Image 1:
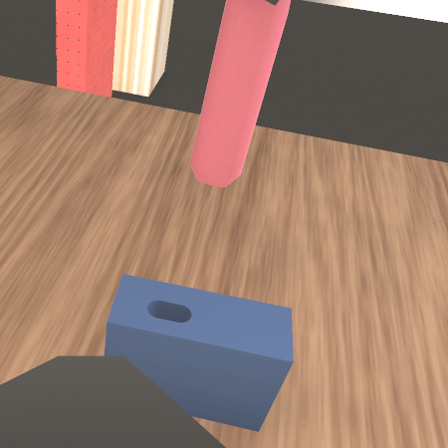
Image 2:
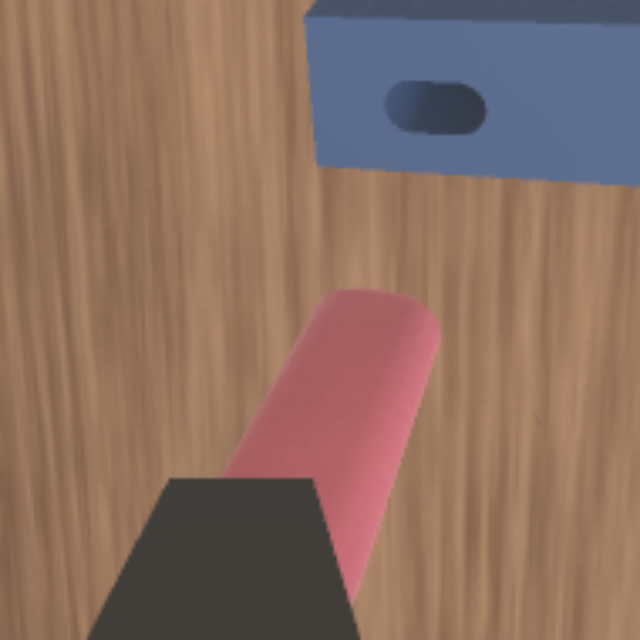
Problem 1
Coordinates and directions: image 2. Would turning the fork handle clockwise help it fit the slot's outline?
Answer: No.
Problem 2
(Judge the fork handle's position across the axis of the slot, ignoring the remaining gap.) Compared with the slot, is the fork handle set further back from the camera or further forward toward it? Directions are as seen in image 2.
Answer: Further forward
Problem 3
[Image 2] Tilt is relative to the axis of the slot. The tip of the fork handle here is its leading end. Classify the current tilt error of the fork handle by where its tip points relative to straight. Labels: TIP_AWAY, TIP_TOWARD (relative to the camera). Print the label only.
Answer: TIP_AWAY
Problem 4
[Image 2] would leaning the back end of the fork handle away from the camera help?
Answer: yes
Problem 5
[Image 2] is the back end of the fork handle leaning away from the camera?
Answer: no
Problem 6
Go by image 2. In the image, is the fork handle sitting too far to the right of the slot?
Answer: Yes
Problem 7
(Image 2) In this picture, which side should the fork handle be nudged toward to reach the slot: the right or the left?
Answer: It should be nudged toward the left.
